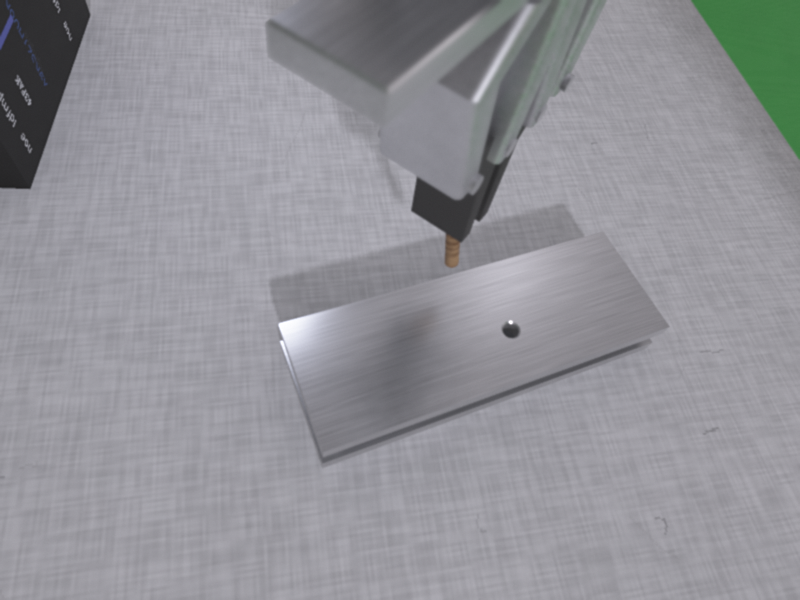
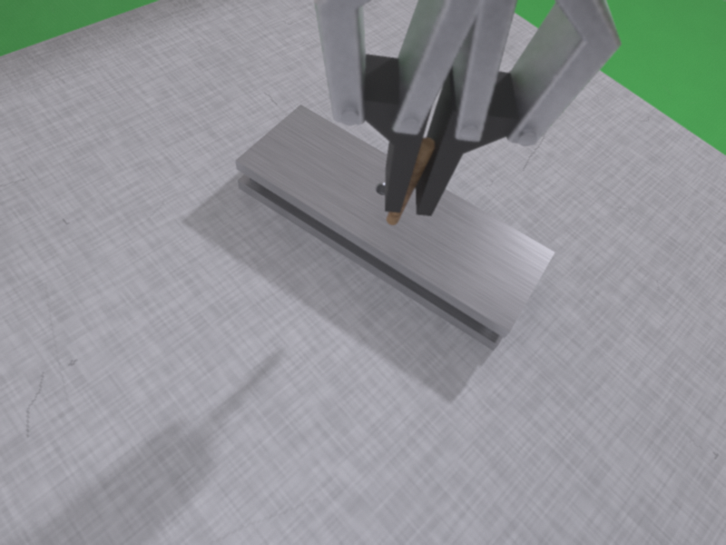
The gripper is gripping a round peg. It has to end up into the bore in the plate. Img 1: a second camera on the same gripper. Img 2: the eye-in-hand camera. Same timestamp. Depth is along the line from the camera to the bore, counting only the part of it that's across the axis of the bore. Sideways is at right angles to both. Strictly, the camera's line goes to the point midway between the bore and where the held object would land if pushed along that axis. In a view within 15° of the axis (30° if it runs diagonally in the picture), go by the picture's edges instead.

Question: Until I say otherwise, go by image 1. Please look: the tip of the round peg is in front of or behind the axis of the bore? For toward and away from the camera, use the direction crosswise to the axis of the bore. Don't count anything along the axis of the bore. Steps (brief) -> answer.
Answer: Image 1: tip at (451, 262), bore at (511, 329)
Image 2: tip at (392, 219), bore at (382, 189)
Let g be the gap along the axis, d the offset away from image 1's camera, and s the offset to the right in image 1
s ≈ -27.2 mm
In image 1 it looks 8.8 mm out along the axis: 0.55 g + 0.83 d + 0.1 s = 8.8
In image 2 it looks -9.8 mm out along the axis: 0.66 g - 0.26 d + 0.71 s = -9.8
Solving: g = 15.8 mm, d = 3.4 mm
=> Behind
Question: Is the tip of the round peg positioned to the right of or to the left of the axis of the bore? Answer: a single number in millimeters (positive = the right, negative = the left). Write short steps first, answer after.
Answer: Tip at (451, 262), bore at (511, 329)
Gap along the axis ≈ 15.7 mm
Pushed straight in, it lands at (442, 288)
Its miss has a component of 79.9 px to the left
Scale that way ≈ 2.94 px/mm
Offset = 79.9 / 2.94 = 27.2 mm
=> -27.2
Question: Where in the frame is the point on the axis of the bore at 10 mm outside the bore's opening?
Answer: (520, 315)
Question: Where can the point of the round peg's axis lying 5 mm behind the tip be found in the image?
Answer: (452, 252)
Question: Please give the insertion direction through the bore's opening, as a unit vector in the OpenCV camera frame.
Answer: [-0.13, 0.51, 0.85]
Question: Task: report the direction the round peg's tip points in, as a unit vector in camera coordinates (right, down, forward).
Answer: [0.04, 0.58, 0.81]
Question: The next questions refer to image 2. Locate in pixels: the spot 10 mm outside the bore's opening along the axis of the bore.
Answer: (386, 172)
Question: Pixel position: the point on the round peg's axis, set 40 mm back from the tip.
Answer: (420, 159)
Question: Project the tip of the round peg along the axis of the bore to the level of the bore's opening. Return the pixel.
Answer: (385, 243)
